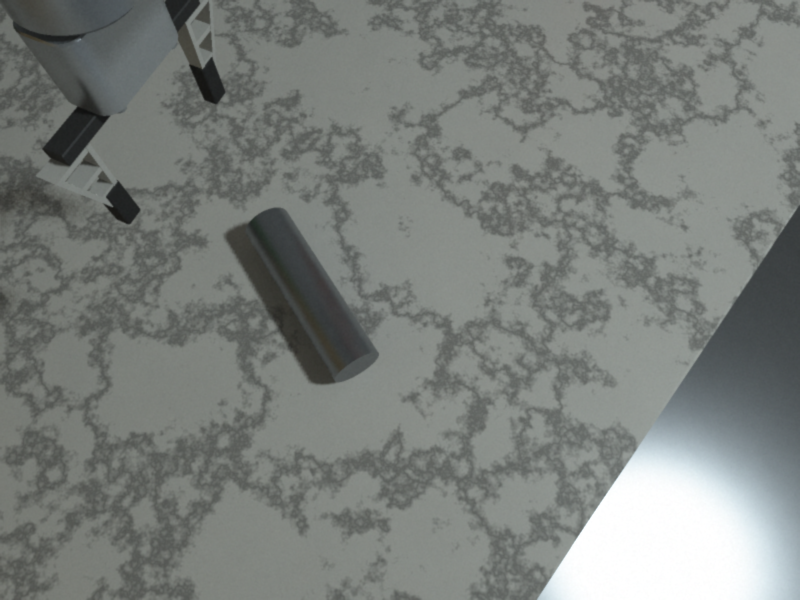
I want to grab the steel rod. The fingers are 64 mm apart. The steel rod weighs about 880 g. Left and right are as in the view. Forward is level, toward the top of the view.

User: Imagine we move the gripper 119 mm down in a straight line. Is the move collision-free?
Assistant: Yes.
